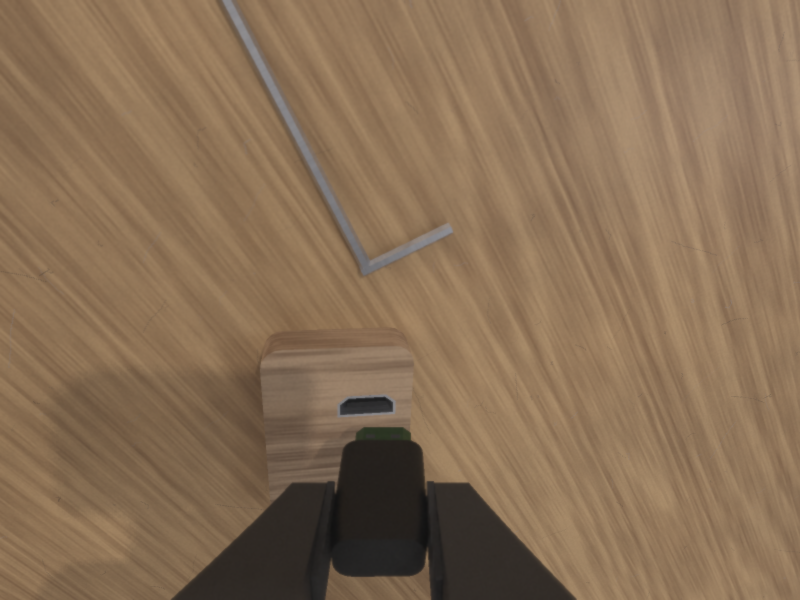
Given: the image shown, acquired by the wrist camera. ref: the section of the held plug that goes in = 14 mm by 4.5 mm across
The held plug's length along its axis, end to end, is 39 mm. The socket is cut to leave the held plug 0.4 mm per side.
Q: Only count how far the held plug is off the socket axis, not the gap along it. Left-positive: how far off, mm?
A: -3.1 mm
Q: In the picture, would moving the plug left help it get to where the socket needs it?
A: Yes
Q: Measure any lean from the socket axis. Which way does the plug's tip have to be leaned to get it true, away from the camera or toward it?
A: Toward
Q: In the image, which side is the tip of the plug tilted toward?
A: Right
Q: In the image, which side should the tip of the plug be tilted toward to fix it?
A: Left
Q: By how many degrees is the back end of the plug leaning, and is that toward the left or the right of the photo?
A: 8°, toward the left.
